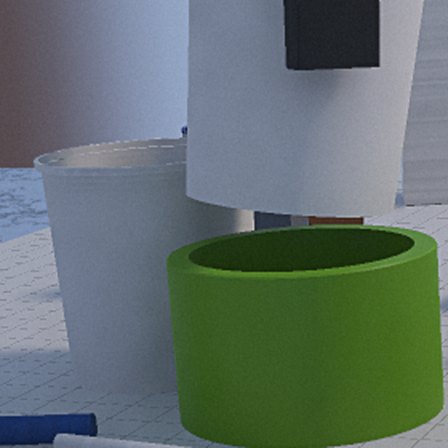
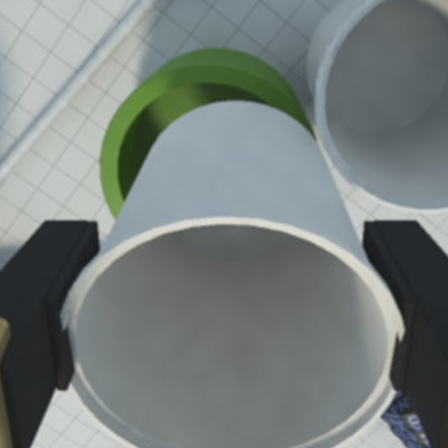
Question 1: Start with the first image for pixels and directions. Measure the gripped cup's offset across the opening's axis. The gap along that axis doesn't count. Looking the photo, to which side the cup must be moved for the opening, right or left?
Right
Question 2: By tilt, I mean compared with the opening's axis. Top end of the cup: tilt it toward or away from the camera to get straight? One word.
toward
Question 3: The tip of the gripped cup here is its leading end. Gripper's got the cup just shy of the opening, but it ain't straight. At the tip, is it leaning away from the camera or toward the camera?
Toward
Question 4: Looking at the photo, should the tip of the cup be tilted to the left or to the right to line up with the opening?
To the right.
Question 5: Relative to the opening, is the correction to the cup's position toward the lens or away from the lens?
Toward the lens
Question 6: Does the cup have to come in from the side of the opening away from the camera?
Yes
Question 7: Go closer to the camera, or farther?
Closer.
